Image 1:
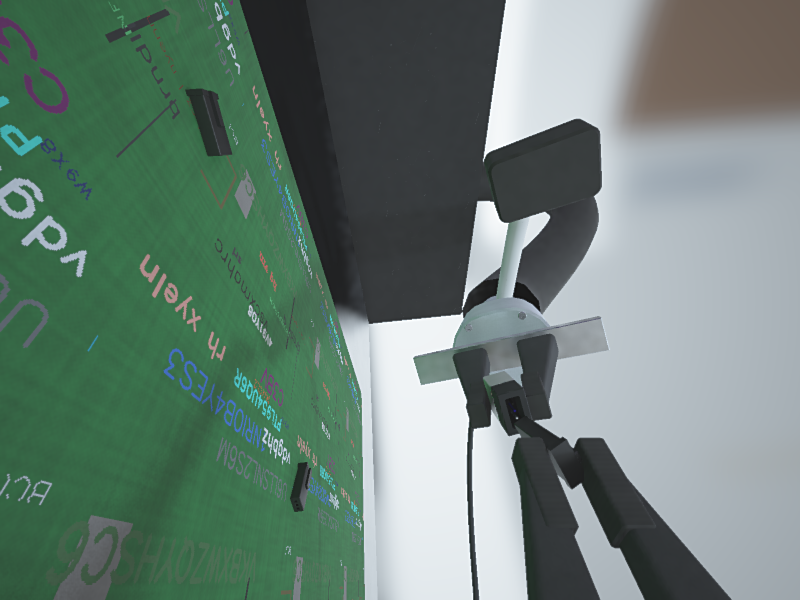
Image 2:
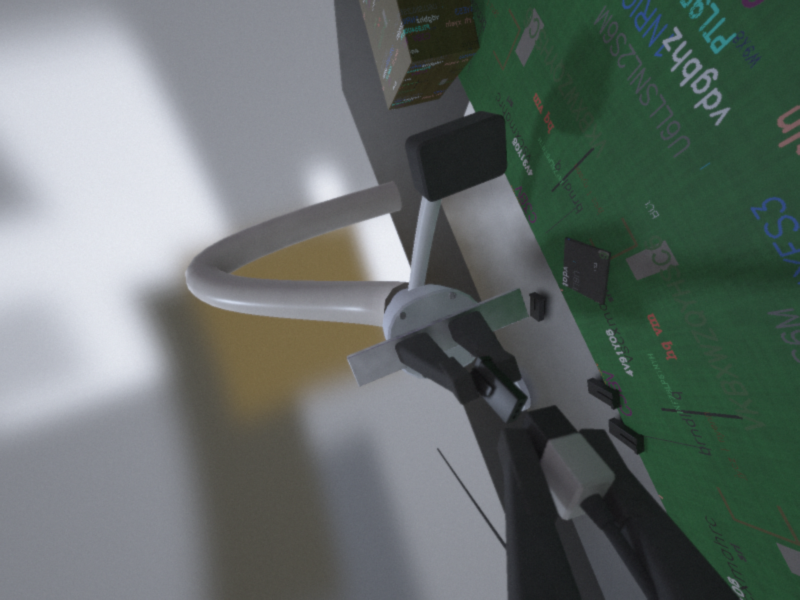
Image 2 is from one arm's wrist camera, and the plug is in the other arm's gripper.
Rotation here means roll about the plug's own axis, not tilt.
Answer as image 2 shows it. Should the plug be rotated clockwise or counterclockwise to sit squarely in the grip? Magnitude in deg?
counterclockwise, 30°
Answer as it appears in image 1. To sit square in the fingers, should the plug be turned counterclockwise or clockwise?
clockwise
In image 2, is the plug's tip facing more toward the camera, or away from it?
toward
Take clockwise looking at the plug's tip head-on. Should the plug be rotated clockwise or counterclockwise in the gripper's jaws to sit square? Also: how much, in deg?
counterclockwise, 30°
